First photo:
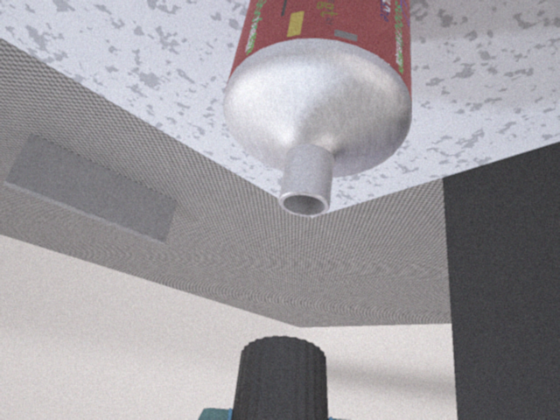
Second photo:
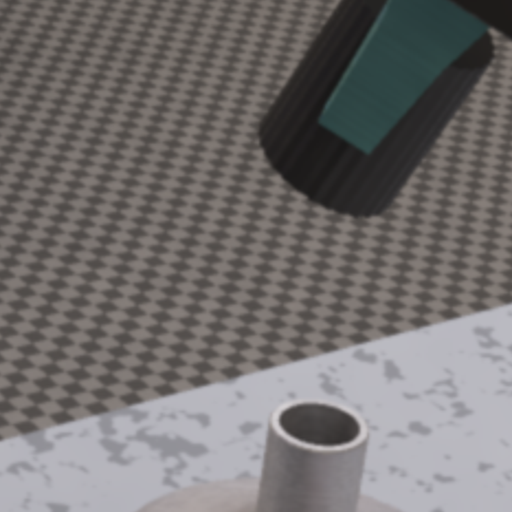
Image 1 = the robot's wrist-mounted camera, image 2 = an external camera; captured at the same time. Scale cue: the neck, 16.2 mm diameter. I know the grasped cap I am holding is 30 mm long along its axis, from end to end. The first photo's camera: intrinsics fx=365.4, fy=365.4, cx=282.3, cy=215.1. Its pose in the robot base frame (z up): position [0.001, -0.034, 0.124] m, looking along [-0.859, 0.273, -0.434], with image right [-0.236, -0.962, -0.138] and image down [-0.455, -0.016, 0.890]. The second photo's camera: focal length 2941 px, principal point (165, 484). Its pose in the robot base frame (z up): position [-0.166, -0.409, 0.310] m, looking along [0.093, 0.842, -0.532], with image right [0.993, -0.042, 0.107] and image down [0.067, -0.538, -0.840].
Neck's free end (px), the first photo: (303, 205)
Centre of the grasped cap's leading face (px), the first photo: (283, 358)
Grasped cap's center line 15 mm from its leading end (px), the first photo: (280, 416)
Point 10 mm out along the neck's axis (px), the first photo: (300, 234)
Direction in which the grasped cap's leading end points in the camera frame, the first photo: [0.05, -0.66, 0.75]
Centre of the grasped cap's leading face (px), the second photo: (325, 163)
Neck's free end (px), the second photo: (319, 424)
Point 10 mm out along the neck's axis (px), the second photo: (328, 370)
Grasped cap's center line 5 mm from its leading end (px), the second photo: (341, 139)
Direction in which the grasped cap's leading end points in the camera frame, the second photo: [-0.46, 0.66, 0.59]
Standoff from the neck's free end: 45.1 mm
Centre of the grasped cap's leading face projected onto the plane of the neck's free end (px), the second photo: (287, 417)
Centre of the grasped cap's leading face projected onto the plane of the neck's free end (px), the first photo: (302, 212)
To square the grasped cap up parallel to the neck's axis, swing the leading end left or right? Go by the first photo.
Right
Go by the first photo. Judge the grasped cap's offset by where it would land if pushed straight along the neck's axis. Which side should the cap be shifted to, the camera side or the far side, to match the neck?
The camera side, 5.4 mm.
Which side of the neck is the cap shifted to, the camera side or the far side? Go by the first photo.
The far side, 5.4 mm.
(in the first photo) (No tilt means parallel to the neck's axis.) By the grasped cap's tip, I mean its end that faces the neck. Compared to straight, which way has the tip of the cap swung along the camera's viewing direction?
Away from the camera
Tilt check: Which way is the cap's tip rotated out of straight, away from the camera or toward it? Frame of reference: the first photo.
The tip is rotated 23° away from the camera.
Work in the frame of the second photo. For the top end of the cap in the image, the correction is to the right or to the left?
left
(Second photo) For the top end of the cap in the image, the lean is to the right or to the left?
right
